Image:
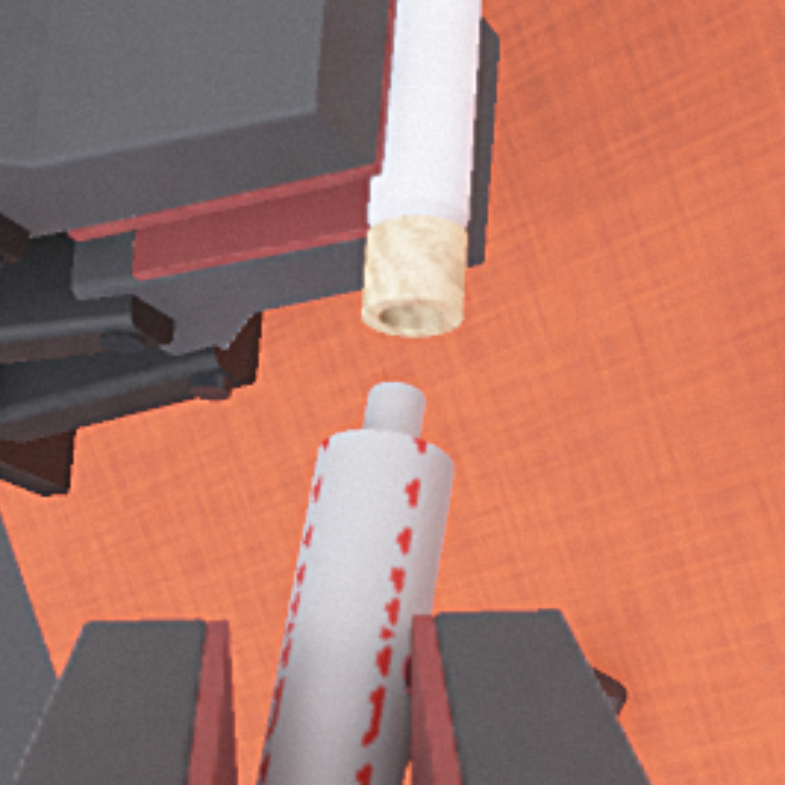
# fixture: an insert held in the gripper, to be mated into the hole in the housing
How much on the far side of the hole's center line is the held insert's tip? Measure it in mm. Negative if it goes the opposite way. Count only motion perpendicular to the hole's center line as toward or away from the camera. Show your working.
Tip at (397, 395), hole at (411, 317)
Gap along the axis ≈ 5.9 mm
Pushed straight in, it lands at (402, 321)
Its miss has a component of 4.3 px to the far side
Scale that way ≈ 5.07 px/mm
Offset = 4.3 / 5.07 = 0.8 mm
Final answer: 0.8

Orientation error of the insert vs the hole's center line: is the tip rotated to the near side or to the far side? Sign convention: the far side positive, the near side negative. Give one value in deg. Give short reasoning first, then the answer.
If it were straight, the insert would be seen about 71° from end-on
It's seen about 63° from end-on
Its tail end leans 71 - 63 = 8° to the near side, so its tip points to the far side
Final answer: 8

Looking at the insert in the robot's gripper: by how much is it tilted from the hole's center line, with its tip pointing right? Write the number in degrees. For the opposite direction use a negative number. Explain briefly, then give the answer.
Tip at (397, 395)
20 mm back along its center line: (354, 640)
If it were straight, that would be at (381, 652)
The difference has a component of 26.7 px left
At about 13.66 px/mm, that's 26.7 / 13.66 = 2.0 mm
Its tail end leans asin(2.0 / 20) = 6° that way, so its tip points right
Final answer: 6
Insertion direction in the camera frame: [0.08, -0.99, 0.15]
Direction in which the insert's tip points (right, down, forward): [0.19, -0.94, 0.27]
